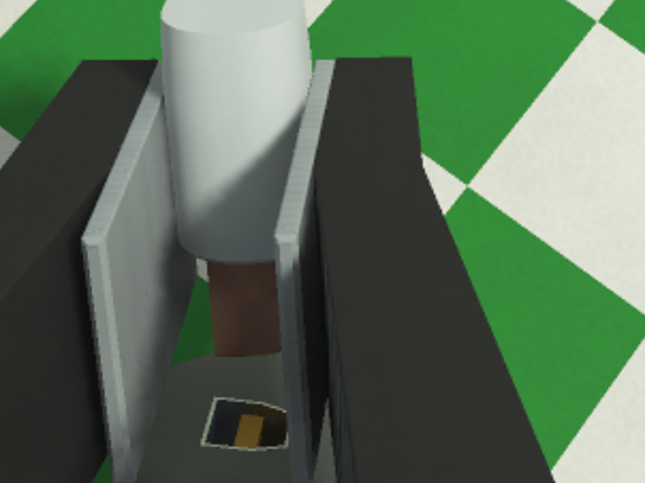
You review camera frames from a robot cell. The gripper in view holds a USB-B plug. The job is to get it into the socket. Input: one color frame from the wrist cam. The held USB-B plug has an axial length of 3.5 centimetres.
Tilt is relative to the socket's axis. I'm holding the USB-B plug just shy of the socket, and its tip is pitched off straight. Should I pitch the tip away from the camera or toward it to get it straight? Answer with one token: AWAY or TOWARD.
TOWARD
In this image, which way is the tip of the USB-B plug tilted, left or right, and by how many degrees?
Right, 9.3 degrees
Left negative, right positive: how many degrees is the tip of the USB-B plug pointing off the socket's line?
9.3°
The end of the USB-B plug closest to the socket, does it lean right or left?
It leans right.
